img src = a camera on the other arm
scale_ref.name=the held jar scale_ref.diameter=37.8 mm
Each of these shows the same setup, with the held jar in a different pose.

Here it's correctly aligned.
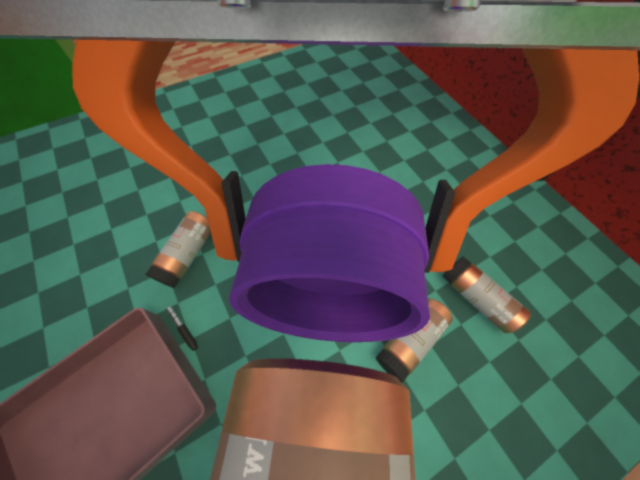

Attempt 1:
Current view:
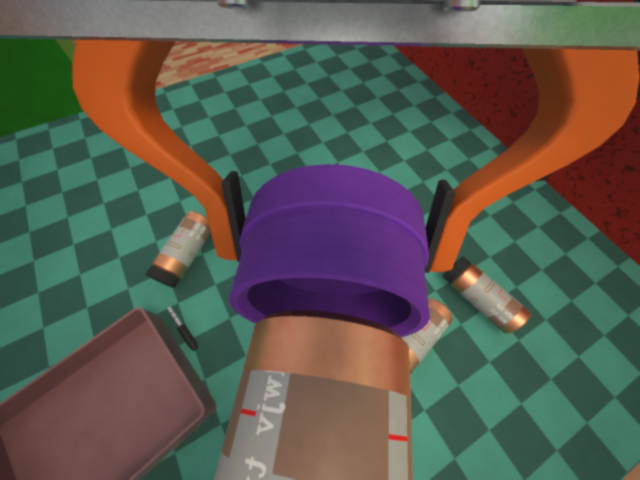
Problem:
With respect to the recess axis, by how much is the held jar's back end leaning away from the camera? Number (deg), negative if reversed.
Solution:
1.1

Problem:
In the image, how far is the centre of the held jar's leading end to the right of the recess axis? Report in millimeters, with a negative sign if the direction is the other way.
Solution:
1

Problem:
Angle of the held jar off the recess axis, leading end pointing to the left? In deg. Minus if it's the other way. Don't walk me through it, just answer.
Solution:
-2.5

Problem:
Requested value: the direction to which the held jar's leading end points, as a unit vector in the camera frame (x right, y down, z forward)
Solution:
[0.14, -0.84, 0.52]

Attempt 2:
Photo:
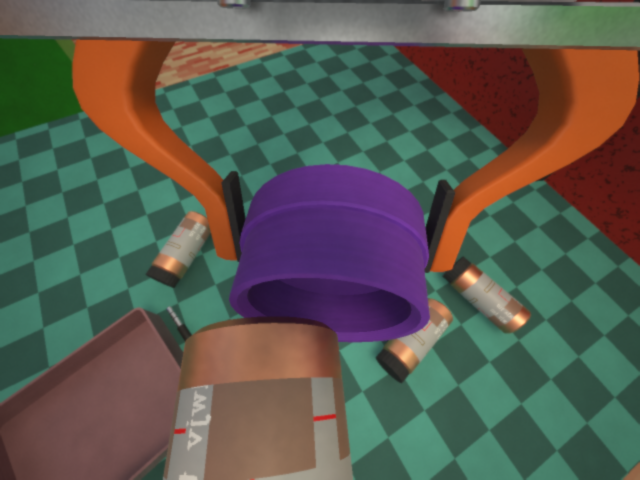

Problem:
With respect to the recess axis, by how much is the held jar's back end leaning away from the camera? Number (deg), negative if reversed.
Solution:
1.3

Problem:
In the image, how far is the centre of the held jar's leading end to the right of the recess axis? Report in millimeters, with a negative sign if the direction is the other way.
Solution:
-15

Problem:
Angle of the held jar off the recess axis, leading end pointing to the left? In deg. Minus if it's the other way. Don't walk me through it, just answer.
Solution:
10.3

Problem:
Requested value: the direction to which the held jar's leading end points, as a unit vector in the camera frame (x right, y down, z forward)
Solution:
[-0.08, -0.86, 0.51]

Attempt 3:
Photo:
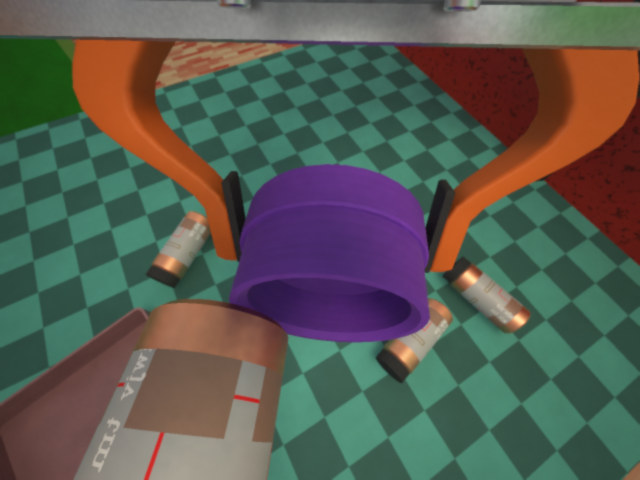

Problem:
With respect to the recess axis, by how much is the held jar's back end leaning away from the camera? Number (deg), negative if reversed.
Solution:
-2.4

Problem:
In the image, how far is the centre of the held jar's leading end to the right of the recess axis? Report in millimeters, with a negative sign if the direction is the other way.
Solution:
-27

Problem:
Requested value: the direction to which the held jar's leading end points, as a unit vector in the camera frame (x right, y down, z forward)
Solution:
[0.09, -0.81, 0.58]

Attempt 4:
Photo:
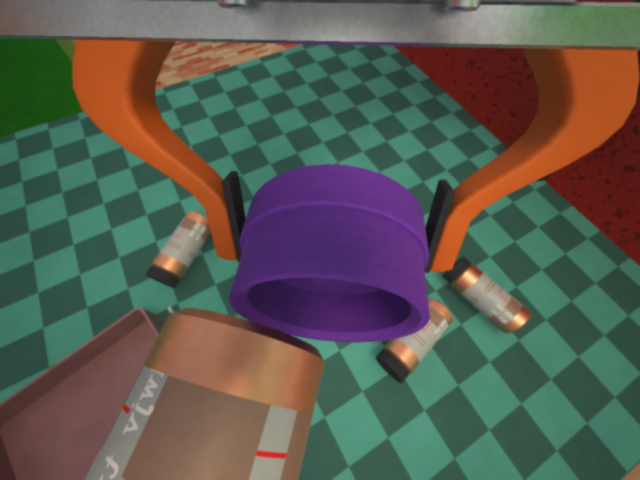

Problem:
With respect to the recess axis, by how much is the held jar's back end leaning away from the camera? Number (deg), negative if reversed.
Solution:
5.3

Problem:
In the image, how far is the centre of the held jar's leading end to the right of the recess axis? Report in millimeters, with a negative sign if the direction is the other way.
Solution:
-18

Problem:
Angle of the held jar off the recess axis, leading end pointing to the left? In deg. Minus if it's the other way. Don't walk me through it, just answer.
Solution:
-7.9

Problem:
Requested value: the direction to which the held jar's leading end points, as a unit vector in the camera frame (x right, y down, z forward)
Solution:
[0.25, -0.85, 0.47]
